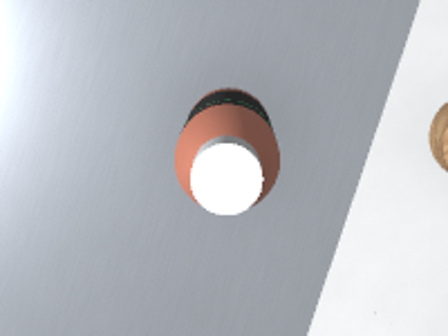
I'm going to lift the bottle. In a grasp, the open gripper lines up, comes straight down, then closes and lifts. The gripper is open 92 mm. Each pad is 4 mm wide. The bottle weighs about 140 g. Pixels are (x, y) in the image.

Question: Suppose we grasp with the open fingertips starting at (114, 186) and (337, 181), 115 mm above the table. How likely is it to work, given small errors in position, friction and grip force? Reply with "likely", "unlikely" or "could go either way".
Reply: could go either way
